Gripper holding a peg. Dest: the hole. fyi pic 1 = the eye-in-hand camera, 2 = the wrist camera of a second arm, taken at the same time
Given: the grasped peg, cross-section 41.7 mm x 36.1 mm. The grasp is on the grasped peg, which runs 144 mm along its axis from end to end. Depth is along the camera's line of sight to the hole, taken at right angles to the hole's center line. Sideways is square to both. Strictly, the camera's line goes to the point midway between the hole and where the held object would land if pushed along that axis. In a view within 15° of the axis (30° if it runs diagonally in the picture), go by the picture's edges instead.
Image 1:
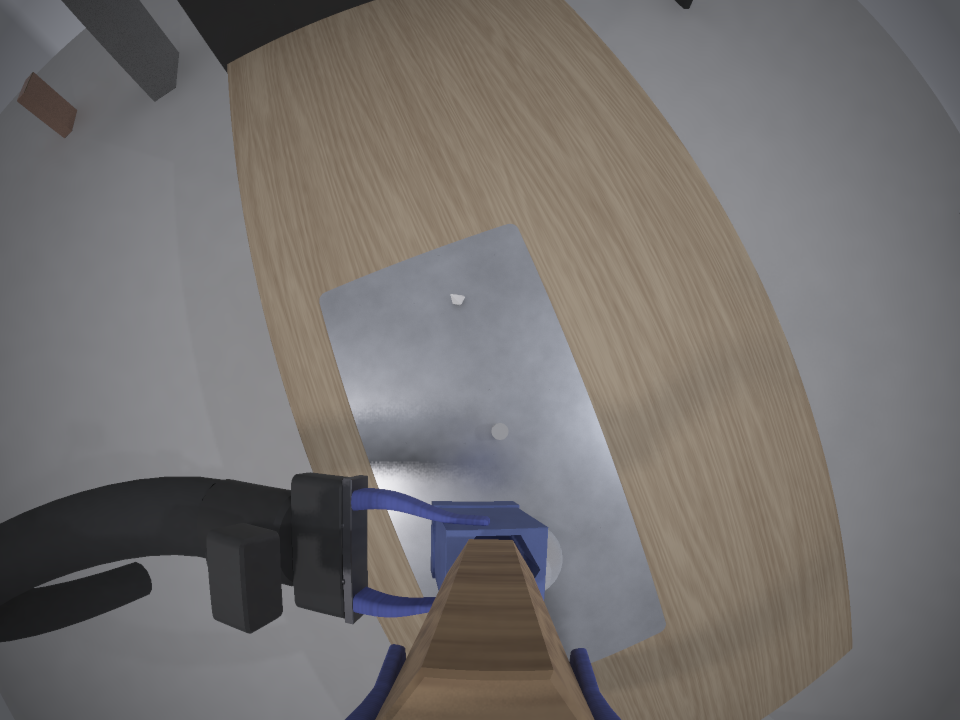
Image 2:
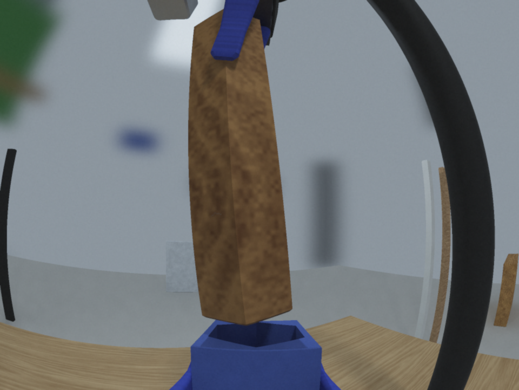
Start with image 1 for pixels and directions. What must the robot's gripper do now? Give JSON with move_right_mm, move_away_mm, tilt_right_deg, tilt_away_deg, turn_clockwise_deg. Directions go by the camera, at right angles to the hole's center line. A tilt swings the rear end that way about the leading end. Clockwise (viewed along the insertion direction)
{"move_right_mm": 3.6, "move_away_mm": 6.8, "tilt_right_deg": 7, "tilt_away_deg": 12, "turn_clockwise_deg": 0}
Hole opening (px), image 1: (497, 572)
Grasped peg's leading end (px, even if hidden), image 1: (490, 574)
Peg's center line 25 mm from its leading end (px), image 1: (489, 587)
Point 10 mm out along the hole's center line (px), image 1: (501, 578)
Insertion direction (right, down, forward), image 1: [-0.18, 0.16, 0.97]
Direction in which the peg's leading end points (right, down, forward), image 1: [0.03, 0.27, 0.96]
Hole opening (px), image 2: (256, 332)
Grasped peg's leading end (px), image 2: (247, 307)
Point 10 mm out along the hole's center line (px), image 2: (256, 312)
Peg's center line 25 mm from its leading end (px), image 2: (242, 252)
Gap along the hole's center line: 13 mm
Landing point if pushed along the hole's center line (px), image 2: (247, 335)
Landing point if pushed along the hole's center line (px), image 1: (484, 566)
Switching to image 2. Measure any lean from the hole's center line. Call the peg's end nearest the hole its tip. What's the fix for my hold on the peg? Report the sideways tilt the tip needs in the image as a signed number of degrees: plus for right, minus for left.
-6°
